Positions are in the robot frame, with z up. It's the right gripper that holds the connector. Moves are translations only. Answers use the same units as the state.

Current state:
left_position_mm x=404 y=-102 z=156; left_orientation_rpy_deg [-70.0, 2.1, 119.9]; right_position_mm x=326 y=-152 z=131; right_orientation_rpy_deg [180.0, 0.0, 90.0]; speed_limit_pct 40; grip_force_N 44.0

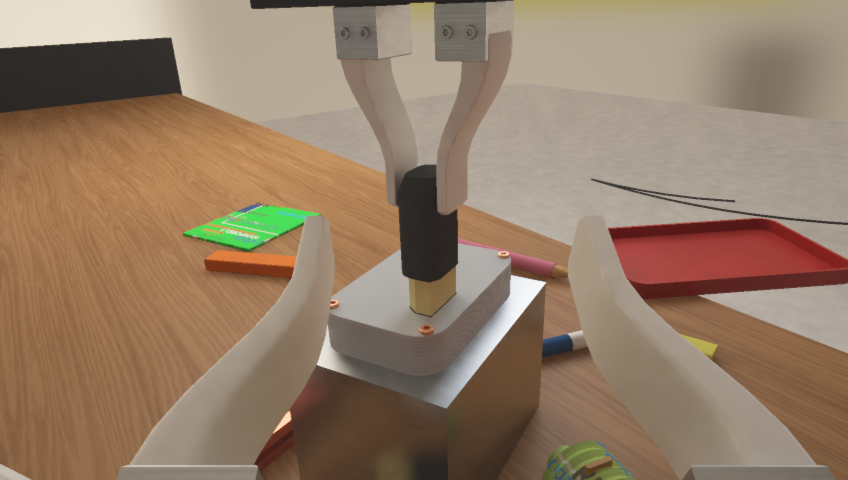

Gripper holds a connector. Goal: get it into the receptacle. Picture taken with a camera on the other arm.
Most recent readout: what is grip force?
44.0 N

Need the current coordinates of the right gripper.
x=326 y=-152 z=131

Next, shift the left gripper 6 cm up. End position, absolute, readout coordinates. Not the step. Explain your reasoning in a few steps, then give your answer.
Now at x=404 y=-102 z=156
Move by x=0 y=0 z=60
x: 404 + 0 = 404
y: -102 + 0 = -102
z: 156 + 60 = 216
So: x=404 y=-102 z=216
